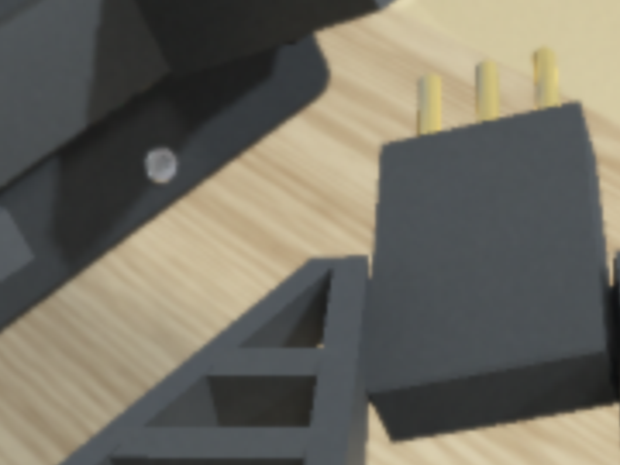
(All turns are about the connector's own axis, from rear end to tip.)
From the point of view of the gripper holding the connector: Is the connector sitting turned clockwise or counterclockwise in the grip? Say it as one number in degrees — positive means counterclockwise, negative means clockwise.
14
